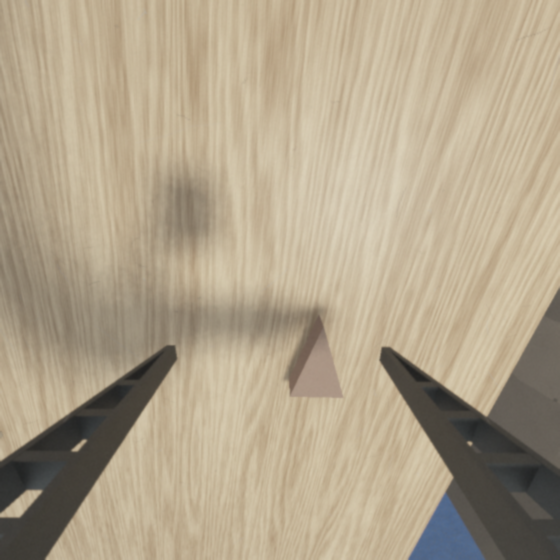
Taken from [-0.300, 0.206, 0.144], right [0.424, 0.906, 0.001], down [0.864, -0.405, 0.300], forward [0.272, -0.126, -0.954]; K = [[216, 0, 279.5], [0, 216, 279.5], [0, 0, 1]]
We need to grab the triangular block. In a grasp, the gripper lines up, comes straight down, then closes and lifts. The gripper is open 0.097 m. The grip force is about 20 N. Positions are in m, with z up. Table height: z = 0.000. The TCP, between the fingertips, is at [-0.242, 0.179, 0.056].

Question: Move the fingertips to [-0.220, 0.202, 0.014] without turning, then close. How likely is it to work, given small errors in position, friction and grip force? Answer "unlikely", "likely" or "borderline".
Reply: likely

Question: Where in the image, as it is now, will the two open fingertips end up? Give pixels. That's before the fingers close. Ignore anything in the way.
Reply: [252, 325] and [395, 326]

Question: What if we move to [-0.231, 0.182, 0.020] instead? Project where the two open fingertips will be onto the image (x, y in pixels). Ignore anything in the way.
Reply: [216, 328] and [366, 329]

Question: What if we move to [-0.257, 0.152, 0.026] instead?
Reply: [149, 318] and [308, 319]

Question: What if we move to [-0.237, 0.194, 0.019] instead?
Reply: [227, 314] and [379, 315]

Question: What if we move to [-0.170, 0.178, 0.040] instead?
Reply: [250, 423] and [401, 424]

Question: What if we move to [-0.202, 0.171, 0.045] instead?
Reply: [212, 398] and [380, 399]

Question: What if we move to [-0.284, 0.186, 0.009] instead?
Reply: [182, 249] and [337, 250]
